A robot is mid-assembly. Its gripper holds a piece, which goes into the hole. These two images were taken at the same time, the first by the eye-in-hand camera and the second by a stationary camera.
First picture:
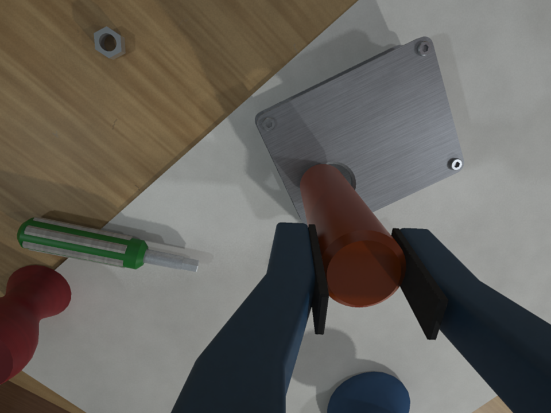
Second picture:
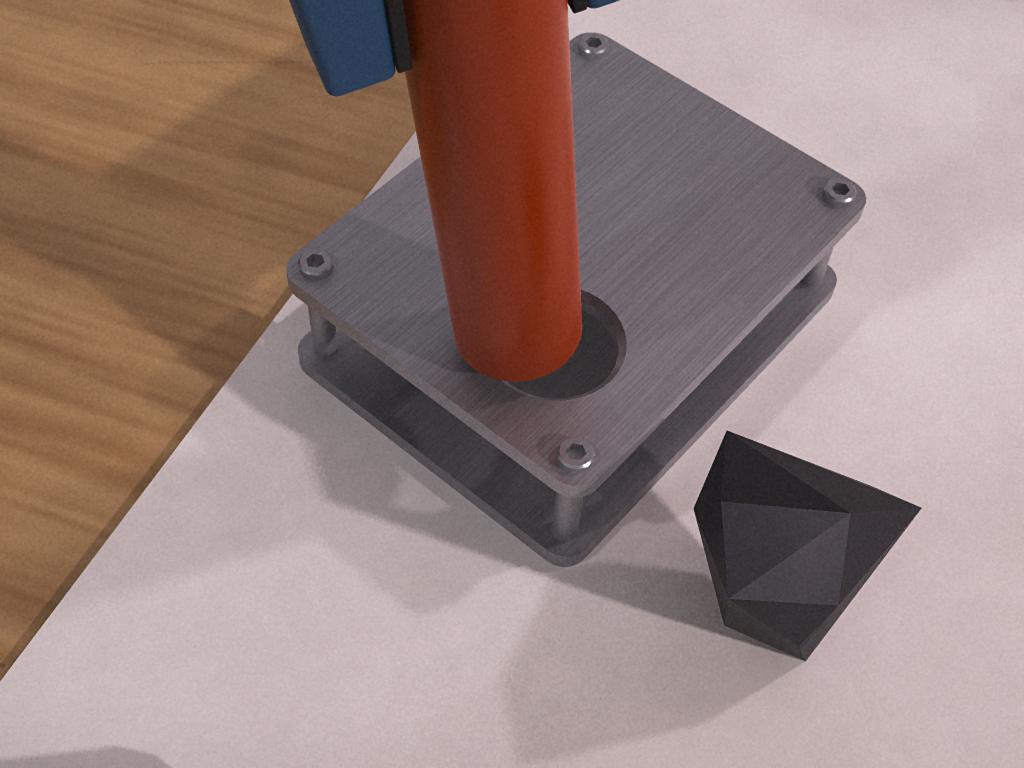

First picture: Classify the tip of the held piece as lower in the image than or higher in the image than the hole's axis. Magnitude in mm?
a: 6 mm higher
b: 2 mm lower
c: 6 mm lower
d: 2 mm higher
d
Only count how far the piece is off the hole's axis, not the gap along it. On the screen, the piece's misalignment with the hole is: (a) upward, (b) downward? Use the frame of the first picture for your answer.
(a) upward
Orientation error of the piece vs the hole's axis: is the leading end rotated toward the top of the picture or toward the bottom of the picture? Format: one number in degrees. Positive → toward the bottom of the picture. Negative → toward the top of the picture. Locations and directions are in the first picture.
0
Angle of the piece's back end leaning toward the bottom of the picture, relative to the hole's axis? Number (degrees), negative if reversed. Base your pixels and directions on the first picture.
0
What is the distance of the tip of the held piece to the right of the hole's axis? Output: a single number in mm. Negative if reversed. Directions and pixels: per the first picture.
-6
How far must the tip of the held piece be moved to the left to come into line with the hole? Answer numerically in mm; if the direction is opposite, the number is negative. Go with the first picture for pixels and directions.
-6
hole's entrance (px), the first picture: (331, 186)
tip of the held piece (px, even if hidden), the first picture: (321, 184)
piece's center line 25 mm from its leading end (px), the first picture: (328, 198)
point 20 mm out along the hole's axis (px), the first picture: (342, 196)
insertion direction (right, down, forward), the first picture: [-0.10, -0.30, 0.95]
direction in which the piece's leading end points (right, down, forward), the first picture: [0.02, -0.31, 0.95]
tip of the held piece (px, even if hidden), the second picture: (518, 333)
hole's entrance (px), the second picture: (553, 340)
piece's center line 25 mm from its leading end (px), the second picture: (508, 249)
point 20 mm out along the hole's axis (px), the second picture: (561, 270)
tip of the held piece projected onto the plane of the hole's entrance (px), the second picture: (517, 344)
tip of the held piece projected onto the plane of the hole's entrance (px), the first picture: (320, 183)
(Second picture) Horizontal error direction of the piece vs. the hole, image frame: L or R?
L
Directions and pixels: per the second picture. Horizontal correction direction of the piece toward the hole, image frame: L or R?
R
